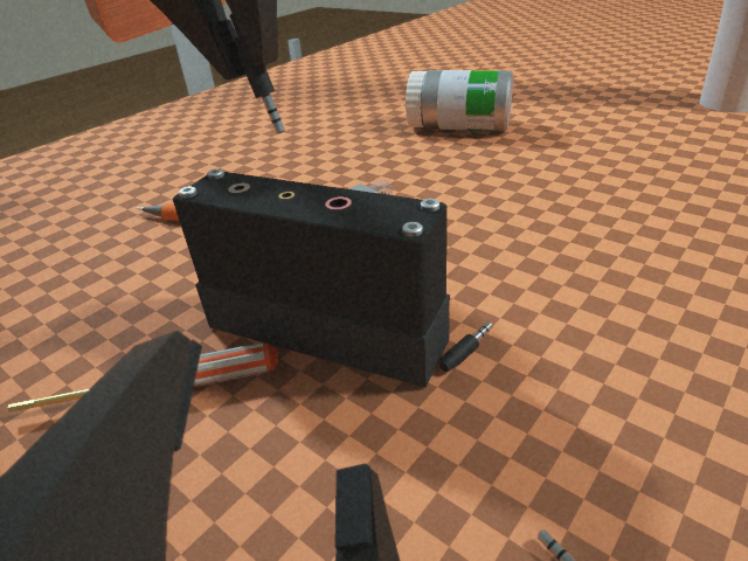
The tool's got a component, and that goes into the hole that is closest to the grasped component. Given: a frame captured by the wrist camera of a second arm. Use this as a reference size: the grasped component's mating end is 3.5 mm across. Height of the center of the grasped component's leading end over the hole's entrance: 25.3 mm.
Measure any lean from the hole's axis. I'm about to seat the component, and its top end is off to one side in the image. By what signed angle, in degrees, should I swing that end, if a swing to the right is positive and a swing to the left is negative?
13°

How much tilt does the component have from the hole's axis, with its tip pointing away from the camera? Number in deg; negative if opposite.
-14

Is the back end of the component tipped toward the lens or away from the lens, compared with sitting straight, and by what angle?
Away from the lens, 14°

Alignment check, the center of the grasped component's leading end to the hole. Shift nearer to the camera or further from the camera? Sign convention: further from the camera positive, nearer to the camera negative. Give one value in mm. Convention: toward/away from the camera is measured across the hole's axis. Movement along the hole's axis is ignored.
0.8

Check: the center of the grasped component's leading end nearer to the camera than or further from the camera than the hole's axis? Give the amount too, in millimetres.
0.8 mm nearer

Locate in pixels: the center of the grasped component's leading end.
(281, 132)

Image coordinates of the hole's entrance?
(286, 195)

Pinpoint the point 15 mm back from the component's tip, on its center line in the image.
(264, 91)

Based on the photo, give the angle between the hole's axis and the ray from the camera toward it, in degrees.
64

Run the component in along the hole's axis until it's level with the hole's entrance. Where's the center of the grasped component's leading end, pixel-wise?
(292, 195)
